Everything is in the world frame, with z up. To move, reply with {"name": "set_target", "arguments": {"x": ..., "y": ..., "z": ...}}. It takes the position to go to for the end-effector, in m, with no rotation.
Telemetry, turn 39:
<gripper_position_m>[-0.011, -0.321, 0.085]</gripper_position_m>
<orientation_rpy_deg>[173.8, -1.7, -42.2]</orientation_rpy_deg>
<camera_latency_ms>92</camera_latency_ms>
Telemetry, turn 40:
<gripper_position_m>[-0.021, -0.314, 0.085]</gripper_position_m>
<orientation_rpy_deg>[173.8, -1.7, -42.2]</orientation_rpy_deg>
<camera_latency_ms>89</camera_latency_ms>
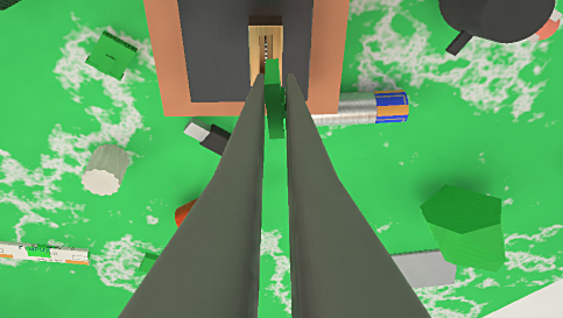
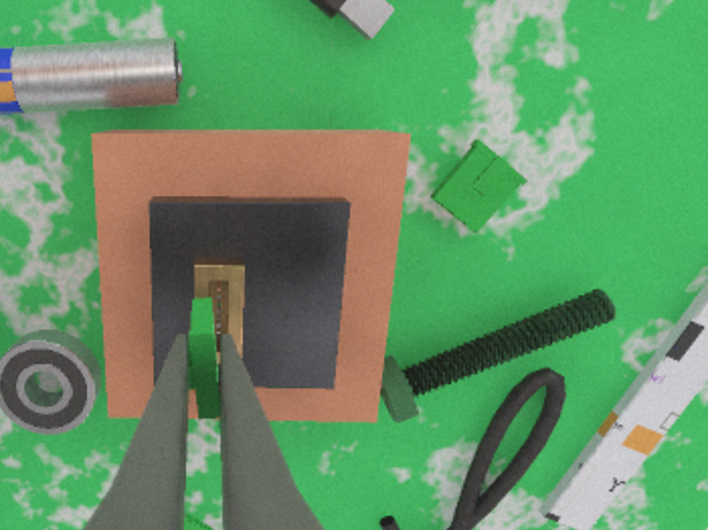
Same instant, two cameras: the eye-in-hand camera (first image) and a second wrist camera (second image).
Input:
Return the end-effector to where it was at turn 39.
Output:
{"name": "set_target", "arguments": {"x": -0.011, "y": -0.321, "z": 0.085}}
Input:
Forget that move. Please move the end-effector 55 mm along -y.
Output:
{"name": "set_target", "arguments": {"x": -0.021, "y": -0.369, "z": 0.085}}
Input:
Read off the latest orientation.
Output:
[173.8, -1.7, -42.2]
